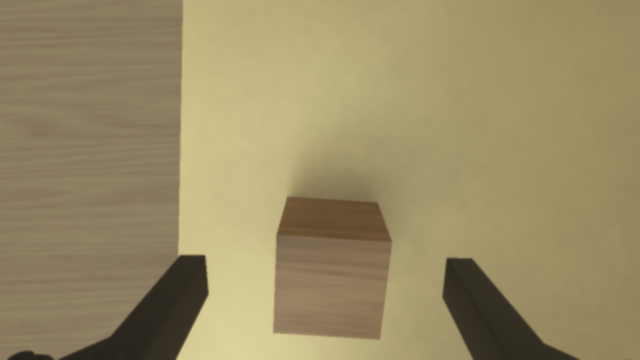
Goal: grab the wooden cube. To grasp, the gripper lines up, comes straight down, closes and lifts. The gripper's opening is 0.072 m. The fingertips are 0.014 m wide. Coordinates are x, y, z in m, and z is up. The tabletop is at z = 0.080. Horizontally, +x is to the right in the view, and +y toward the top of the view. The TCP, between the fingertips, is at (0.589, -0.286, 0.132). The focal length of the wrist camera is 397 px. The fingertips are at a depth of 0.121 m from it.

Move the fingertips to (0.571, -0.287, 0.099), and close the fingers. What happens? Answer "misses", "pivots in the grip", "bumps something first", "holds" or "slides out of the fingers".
bumps something first

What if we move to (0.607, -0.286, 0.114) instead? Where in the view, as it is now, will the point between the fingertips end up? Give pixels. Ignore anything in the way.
(378, 250)

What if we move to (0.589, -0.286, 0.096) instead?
(325, 227)
